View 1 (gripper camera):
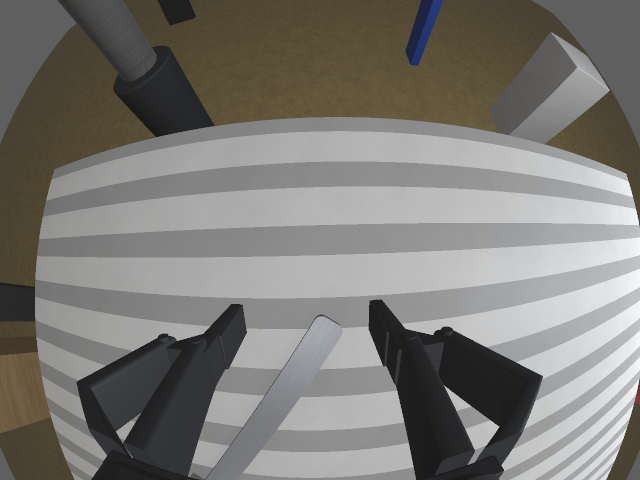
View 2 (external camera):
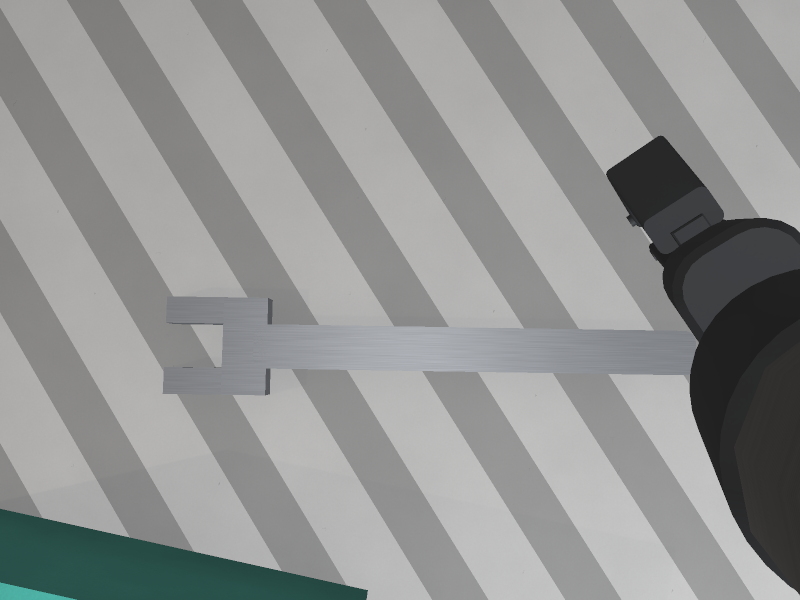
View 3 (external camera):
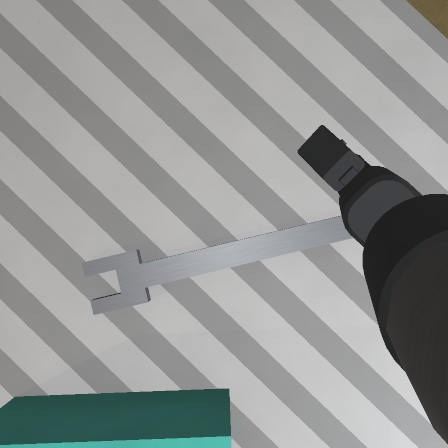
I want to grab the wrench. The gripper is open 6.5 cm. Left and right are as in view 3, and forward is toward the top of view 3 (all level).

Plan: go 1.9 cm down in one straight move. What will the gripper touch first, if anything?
Nothing
